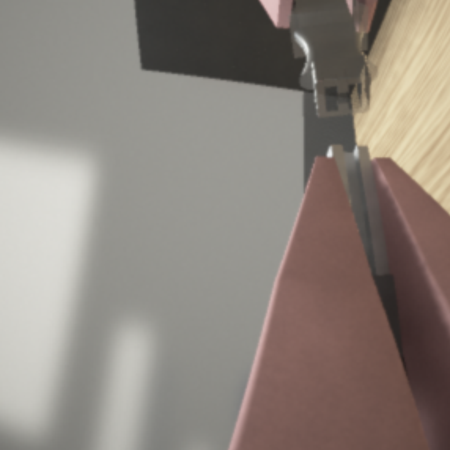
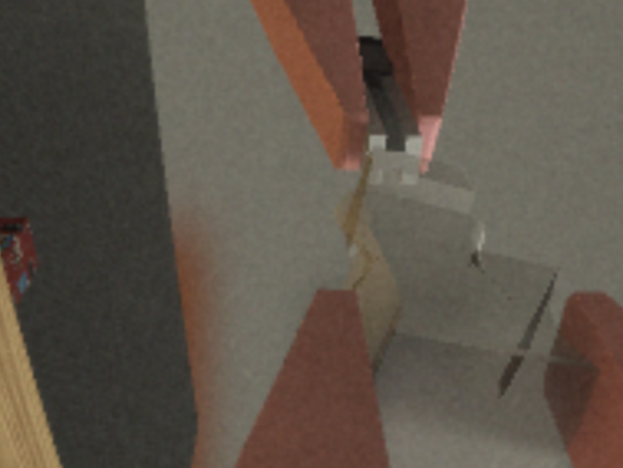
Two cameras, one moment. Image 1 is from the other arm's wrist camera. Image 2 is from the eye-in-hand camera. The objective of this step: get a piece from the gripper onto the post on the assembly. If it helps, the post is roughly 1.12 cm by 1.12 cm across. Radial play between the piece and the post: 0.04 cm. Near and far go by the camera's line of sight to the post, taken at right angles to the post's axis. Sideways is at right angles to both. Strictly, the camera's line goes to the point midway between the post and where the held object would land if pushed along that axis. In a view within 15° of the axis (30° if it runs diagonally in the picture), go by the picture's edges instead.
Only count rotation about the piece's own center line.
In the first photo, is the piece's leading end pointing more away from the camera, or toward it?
toward

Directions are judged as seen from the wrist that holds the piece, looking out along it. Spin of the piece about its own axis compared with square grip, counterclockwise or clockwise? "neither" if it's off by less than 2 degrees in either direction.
clockwise

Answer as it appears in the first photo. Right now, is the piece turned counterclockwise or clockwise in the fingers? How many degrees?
counterclockwise, 13 degrees

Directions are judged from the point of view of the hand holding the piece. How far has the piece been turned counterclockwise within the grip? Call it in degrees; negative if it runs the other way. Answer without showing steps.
-13
